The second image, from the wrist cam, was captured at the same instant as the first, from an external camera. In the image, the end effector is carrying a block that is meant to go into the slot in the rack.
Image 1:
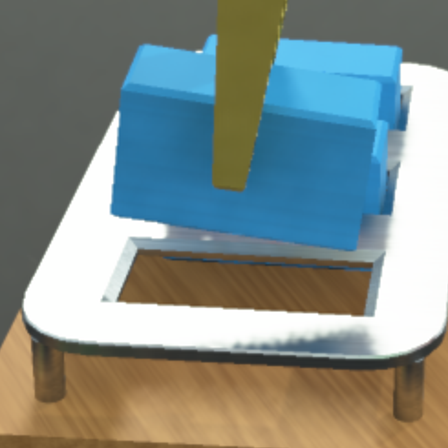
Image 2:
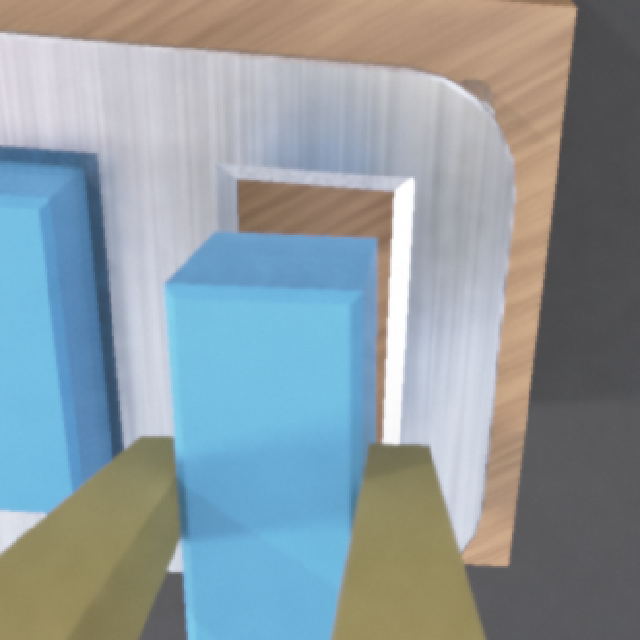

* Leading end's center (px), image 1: [239, 212]
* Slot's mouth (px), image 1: [247, 275]
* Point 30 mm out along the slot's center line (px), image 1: [246, 117]
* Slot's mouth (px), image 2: [313, 352]
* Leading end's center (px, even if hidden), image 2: [301, 407]
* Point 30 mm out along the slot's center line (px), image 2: [279, 479]
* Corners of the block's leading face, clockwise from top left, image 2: [226, 239], [368, 244], [366, 556], [241, 553]
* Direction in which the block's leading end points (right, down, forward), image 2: [-0.03, -0.39, 0.92]
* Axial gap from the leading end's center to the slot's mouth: 12.2 mm
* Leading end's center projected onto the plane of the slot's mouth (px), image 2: [313, 362]
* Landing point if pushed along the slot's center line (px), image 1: [240, 275]
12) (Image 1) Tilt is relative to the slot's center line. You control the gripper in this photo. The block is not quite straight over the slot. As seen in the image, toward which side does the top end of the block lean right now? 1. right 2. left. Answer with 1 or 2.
1
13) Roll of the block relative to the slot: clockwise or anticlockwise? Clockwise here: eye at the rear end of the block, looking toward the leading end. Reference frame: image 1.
Anticlockwise
